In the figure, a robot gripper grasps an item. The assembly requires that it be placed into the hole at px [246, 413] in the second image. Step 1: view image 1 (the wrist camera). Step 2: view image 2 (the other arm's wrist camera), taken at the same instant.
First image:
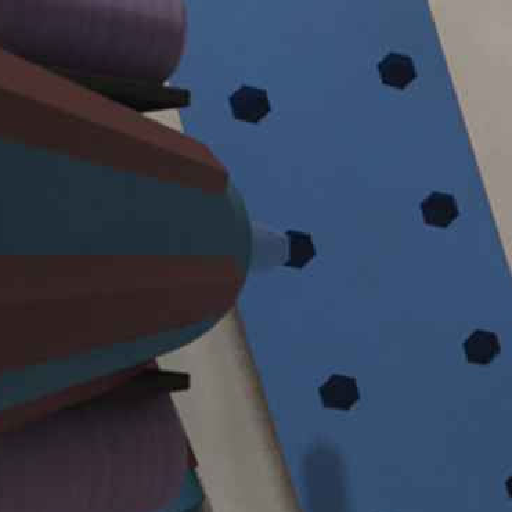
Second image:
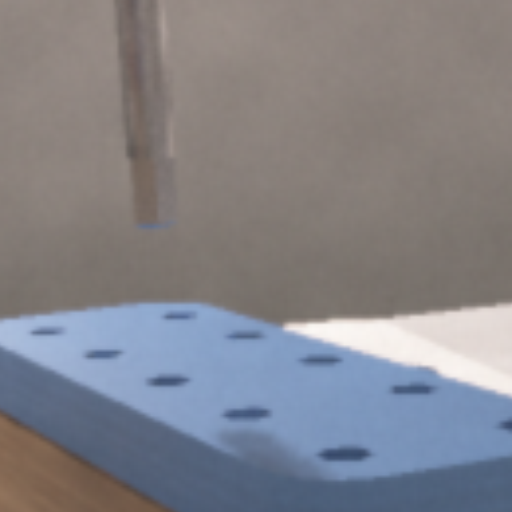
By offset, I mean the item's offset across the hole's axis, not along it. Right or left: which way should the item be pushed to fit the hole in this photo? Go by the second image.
It should be pushed to the right.

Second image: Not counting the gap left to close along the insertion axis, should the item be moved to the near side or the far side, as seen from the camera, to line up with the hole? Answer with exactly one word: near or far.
near

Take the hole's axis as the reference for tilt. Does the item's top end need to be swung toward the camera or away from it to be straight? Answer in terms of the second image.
The top end needs to be swung away from the camera.

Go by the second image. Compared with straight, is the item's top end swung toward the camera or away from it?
The top end is swung toward the camera.

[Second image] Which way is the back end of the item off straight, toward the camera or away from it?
Toward the camera, by 4°.
